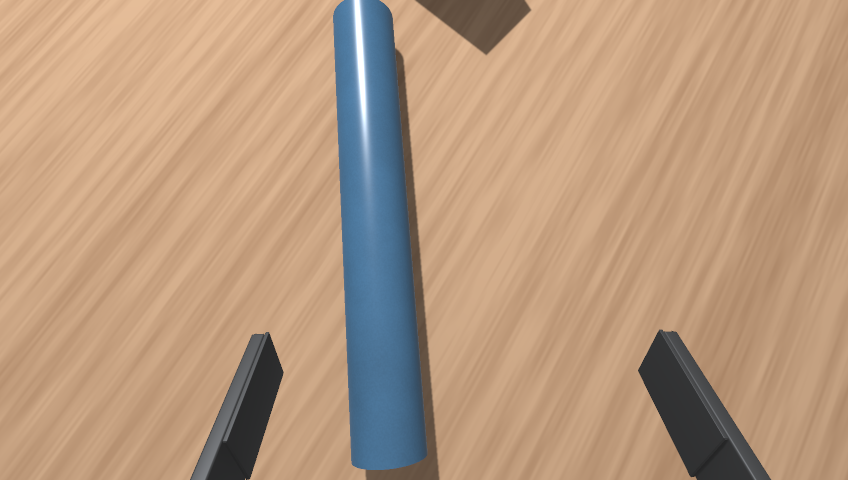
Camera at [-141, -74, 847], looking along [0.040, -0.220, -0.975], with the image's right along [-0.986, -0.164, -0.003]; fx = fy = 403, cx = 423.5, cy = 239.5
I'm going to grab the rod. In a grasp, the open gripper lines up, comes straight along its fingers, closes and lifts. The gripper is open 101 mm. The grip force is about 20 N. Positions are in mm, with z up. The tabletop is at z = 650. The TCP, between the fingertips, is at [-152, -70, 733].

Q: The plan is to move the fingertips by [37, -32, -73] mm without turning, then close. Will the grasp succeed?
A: Yes
